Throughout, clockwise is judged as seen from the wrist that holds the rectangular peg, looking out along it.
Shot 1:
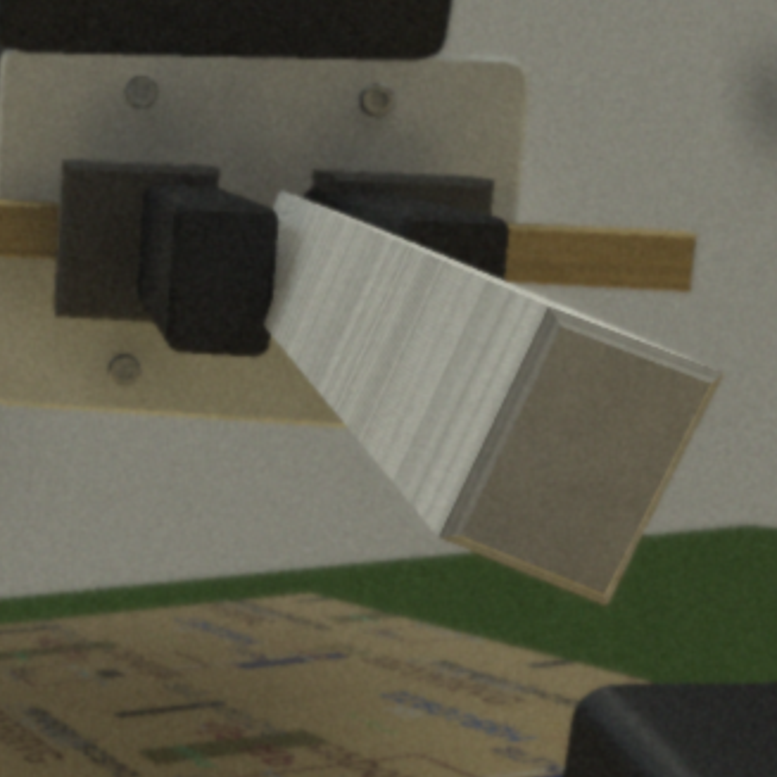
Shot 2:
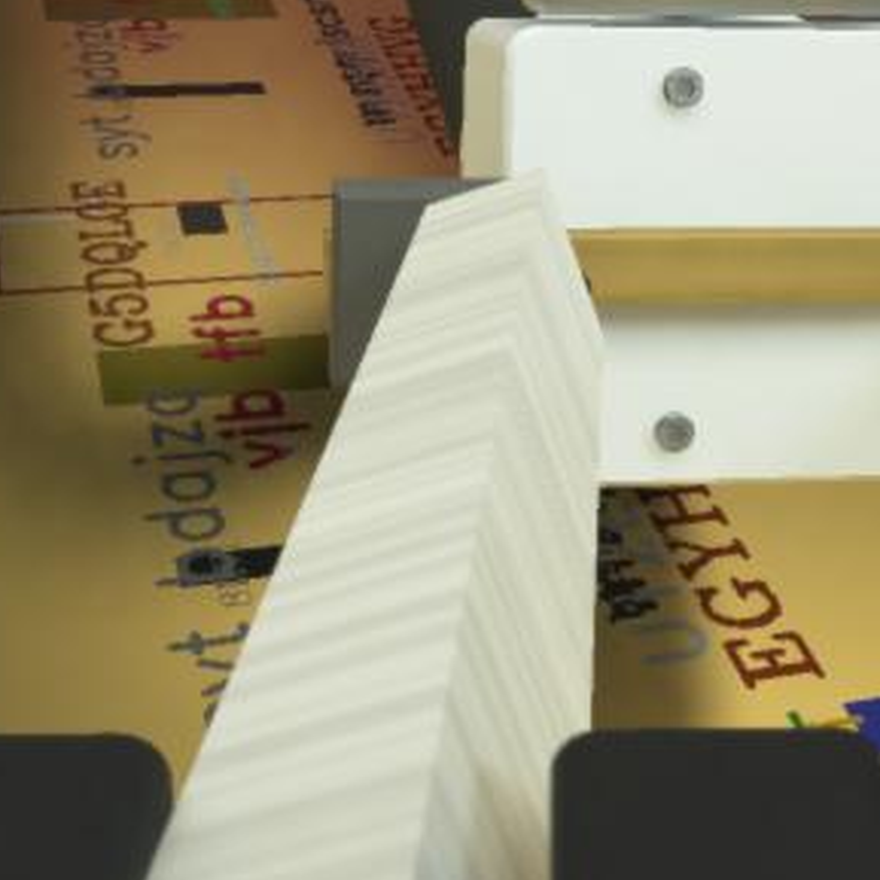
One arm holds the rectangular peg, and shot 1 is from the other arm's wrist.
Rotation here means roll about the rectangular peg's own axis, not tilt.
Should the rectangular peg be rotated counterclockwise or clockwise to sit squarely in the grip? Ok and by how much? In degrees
clockwise, 19°
